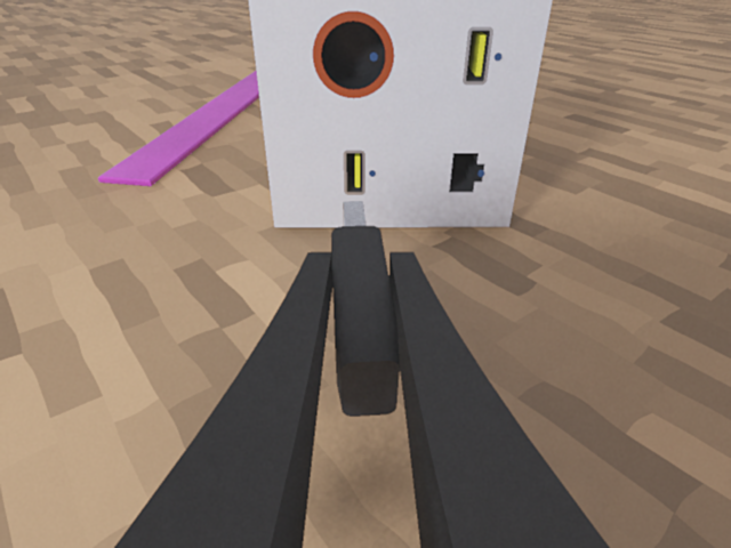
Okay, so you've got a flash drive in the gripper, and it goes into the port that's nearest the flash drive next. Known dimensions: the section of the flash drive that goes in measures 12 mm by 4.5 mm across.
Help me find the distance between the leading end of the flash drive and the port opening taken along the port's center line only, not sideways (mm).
36 mm

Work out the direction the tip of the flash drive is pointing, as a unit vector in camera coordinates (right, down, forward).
[-0.07, -0.62, 0.78]

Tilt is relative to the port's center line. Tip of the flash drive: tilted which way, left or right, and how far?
4° to the left

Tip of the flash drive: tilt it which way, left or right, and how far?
4° to the right

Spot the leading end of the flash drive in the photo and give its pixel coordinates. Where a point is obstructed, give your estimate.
(353, 223)

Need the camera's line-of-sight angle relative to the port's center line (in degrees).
23 degrees

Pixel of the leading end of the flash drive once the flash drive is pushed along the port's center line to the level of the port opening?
(354, 162)

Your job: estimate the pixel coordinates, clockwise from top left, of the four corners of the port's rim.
(345, 152), (362, 152), (362, 192), (346, 192)

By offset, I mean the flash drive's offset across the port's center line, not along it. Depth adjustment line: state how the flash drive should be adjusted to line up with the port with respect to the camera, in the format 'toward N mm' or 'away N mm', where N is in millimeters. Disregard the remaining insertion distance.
away 3 mm

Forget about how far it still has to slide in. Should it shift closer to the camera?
No

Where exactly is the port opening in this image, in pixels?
(354, 173)

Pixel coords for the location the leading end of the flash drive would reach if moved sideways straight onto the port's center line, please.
(353, 236)

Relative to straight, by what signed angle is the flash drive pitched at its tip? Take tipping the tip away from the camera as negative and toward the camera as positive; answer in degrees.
+4°
